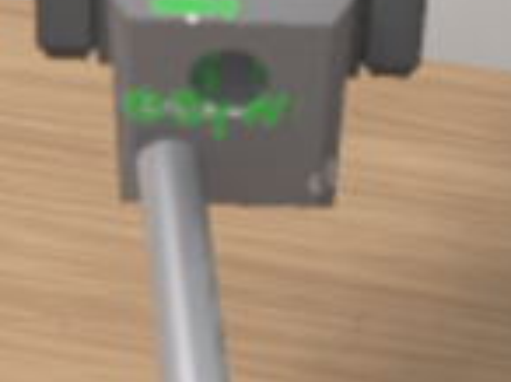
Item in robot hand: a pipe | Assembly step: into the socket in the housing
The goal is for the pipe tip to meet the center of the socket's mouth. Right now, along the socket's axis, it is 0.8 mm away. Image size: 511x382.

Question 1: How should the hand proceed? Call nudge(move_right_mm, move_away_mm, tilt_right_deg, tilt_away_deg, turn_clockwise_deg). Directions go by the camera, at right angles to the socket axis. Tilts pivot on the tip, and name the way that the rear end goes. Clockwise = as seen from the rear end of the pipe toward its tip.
nudge(5.9, -10.7, -7, -7, 0)
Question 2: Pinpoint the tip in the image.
(169, 161)
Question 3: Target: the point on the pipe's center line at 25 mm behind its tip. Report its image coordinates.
(190, 355)
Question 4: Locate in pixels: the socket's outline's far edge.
(227, 112)
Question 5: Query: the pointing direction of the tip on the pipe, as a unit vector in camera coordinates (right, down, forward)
[-0.12, -0.87, 0.48]
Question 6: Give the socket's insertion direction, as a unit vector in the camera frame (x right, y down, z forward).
[0.00, -0.80, 0.60]
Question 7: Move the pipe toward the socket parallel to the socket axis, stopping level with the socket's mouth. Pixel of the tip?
(170, 156)
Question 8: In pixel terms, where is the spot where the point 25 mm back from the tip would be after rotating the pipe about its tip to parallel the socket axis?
(158, 337)
